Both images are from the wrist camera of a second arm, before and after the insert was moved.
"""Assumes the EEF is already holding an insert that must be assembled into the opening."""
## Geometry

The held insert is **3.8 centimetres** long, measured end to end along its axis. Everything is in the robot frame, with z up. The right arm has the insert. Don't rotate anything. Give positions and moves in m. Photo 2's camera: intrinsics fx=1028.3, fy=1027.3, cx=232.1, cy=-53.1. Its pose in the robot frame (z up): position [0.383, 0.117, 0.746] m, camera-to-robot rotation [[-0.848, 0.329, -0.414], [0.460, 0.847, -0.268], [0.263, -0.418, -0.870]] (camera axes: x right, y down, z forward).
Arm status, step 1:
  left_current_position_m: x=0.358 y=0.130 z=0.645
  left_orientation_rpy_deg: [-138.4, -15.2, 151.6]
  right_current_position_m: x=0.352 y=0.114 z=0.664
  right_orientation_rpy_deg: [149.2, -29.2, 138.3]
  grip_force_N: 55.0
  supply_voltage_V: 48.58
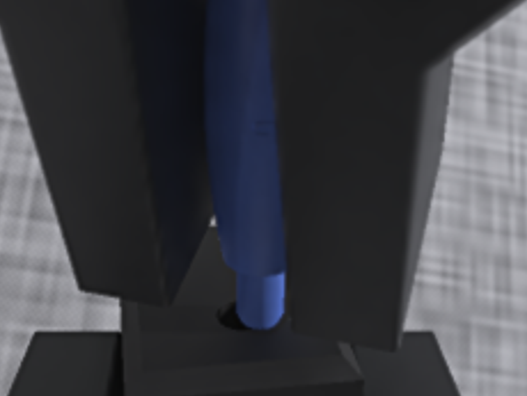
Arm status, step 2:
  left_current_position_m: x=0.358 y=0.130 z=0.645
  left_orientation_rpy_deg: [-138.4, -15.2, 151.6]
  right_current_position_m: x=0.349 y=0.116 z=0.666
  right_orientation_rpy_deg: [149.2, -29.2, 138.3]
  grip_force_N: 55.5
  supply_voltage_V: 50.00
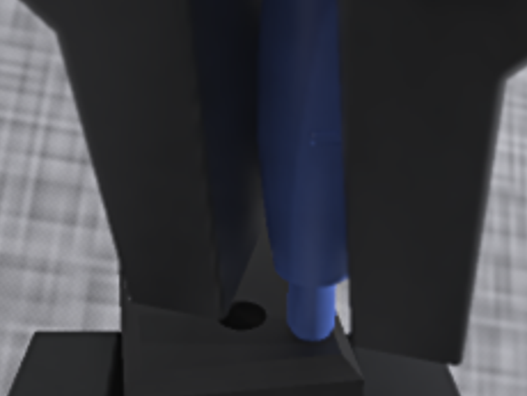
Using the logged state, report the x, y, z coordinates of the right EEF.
x=0.349 y=0.116 z=0.666
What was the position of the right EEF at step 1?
x=0.352 y=0.114 z=0.664
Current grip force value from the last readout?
55.5 N
